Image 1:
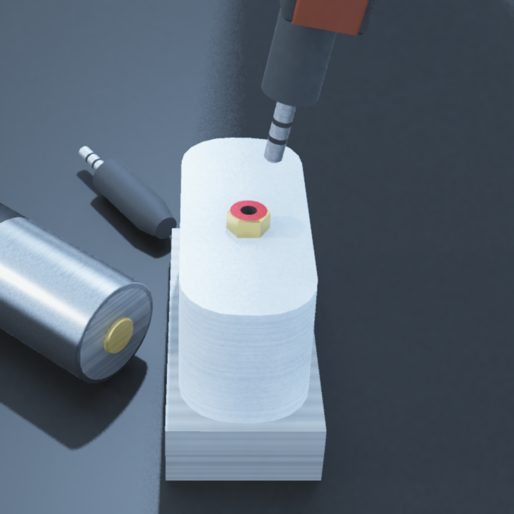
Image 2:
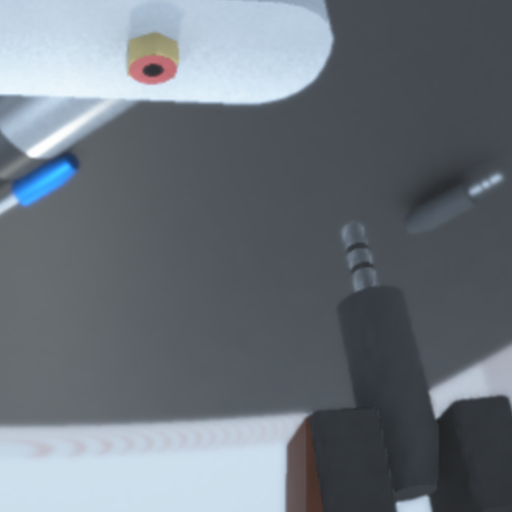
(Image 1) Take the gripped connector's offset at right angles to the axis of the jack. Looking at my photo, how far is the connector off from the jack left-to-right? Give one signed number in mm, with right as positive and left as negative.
+4.2 mm
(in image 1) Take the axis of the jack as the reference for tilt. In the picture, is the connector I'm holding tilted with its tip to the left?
Yes
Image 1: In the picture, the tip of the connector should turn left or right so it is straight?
right
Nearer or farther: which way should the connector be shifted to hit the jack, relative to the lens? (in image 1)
Farther
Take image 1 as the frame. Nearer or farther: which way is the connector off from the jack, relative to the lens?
Nearer
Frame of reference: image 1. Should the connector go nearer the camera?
No
